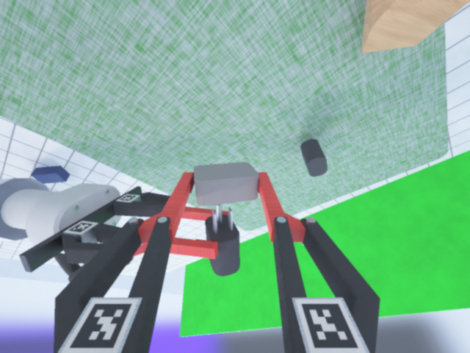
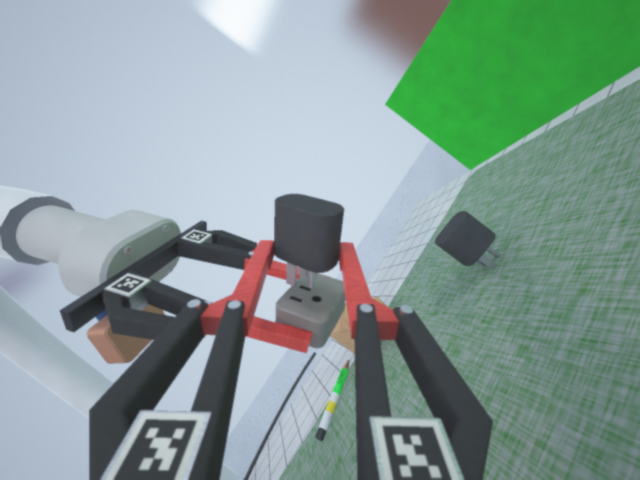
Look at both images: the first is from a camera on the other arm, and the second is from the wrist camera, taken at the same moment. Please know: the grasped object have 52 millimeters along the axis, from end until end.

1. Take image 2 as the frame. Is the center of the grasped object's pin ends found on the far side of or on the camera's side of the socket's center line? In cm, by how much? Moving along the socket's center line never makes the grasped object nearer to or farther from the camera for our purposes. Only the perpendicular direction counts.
far side, 0.12 cm
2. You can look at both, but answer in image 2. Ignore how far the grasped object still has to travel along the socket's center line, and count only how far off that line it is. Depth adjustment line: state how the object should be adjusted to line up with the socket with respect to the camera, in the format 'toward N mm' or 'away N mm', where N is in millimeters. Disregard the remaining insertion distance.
toward 1.2 mm
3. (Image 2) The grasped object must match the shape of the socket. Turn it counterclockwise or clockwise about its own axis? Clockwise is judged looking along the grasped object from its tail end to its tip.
counterclockwise
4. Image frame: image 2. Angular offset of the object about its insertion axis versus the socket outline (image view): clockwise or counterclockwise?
clockwise
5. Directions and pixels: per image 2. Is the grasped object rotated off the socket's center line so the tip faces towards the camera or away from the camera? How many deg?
0 degrees
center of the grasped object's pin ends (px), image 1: [220, 207]
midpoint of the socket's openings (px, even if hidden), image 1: [219, 195]
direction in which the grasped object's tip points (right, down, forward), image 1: [-0.02, -0.93, -0.36]
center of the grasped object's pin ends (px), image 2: [303, 283]
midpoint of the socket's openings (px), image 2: [308, 295]
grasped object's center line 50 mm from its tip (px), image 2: [308, 205]
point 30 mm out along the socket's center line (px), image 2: [311, 253]
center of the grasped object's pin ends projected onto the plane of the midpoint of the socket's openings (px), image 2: [303, 294]
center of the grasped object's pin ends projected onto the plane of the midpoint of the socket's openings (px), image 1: [220, 197]
